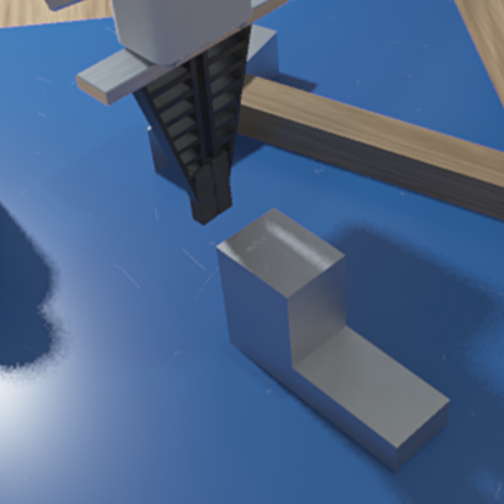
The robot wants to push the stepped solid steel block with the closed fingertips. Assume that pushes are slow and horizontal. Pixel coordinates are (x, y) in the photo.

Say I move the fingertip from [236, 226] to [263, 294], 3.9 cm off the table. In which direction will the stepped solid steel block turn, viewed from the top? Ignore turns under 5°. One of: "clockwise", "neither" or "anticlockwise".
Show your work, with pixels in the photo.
In the photo, it goes mostly down.
The center of mass is at [308, 327]. Projected to the push's height, it's at [307, 302].
The push's line passes left of the center of mass.
Pushing down, left of the center of mass, turns it counterclockwise.
Answer: anticlockwise
